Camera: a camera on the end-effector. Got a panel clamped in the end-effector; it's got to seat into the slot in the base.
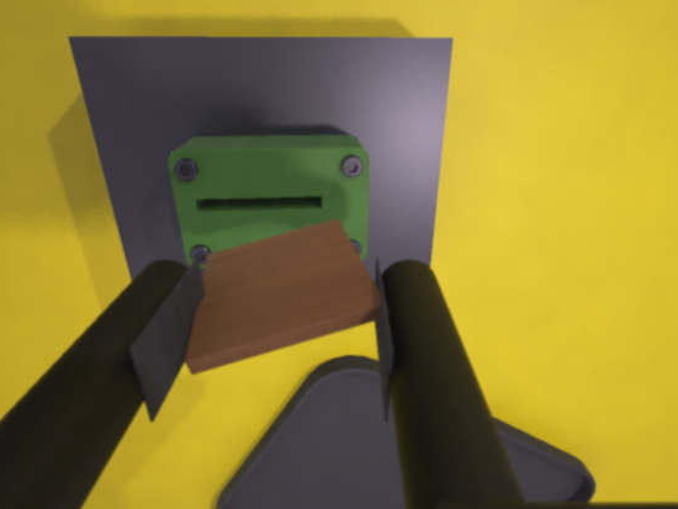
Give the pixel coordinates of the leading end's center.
(275, 240)
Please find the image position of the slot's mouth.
(259, 204)
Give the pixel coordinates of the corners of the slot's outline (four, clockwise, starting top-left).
(195, 199), (321, 196), (321, 208), (197, 211)
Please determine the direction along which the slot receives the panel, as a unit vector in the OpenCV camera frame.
[-0.09, -0.46, 0.88]
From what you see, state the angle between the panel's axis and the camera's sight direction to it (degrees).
21 deg
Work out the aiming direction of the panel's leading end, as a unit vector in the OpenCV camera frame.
[-0.19, -0.45, 0.87]
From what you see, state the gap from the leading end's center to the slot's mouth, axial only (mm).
15.9 mm
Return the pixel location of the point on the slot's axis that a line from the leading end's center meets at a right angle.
(254, 220)
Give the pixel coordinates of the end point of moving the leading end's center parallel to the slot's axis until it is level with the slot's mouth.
(278, 222)
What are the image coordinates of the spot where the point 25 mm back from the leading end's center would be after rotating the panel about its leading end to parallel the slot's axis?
(269, 279)
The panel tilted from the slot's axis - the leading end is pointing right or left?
Left
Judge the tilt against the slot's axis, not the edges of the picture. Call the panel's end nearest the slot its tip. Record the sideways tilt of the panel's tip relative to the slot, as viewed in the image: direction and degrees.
Left, 6°
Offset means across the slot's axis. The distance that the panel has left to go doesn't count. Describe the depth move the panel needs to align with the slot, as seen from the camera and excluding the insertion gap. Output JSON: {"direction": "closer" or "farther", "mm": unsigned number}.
{"direction": "closer", "mm": 4.4}
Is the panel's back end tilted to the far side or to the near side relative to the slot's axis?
Near side
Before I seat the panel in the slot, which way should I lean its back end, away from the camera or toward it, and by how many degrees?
Away from the camera, by 2 degrees.
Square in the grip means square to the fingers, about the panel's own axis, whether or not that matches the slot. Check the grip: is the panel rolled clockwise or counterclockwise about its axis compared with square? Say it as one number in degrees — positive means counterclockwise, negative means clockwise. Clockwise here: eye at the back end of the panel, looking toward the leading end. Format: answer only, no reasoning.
+12
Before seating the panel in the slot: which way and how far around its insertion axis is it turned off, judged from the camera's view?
counterclockwise 12°
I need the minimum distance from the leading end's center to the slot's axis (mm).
8.3 mm
